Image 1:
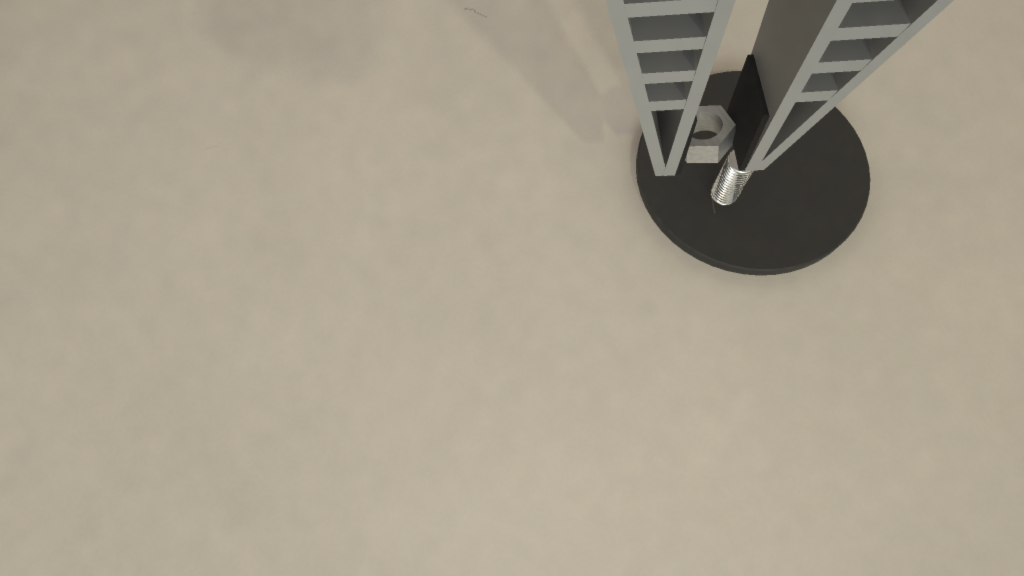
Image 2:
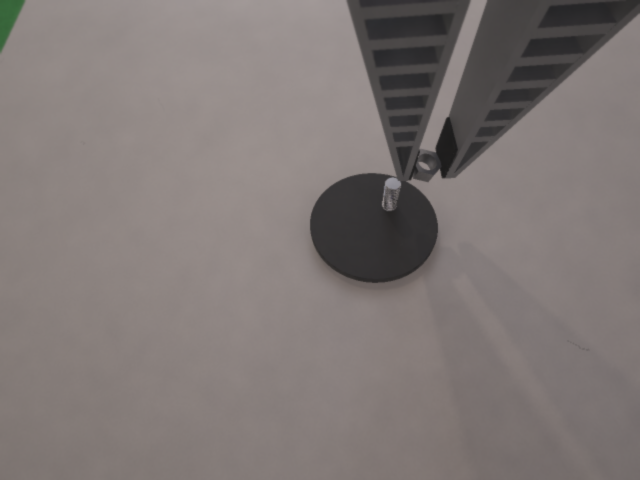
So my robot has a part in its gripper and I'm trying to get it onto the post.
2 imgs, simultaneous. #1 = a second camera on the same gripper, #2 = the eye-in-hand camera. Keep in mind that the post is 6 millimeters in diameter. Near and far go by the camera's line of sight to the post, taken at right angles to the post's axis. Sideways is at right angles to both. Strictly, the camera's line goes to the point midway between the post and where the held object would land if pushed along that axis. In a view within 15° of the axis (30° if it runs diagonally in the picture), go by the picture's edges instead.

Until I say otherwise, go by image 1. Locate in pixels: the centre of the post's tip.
(742, 159)

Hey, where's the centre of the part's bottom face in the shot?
(703, 143)

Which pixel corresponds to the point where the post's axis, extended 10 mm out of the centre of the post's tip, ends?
(758, 131)

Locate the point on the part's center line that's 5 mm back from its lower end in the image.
(703, 125)

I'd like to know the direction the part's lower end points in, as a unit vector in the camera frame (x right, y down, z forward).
[0.25, 0.48, 0.84]

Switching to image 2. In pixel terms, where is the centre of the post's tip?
(393, 183)

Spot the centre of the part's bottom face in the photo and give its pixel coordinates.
(421, 169)

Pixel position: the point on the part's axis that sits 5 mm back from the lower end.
(427, 161)

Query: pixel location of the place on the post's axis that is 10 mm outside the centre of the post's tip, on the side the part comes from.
(396, 164)

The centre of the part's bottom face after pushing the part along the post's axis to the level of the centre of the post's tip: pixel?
(417, 181)

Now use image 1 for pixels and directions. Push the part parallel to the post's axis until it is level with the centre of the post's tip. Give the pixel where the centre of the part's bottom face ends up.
(696, 162)

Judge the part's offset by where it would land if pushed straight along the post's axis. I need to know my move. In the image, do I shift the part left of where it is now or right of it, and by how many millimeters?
Right of it, 8.0 mm

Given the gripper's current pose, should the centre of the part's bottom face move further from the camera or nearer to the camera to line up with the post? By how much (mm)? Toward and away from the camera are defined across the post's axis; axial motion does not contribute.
4.6 mm further

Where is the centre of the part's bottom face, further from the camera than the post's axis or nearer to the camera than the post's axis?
Nearer

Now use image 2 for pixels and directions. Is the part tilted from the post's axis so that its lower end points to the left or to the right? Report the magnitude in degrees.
14° left

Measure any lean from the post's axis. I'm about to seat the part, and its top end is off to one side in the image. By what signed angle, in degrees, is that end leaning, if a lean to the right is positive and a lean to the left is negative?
14°

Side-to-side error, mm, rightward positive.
8.8 mm
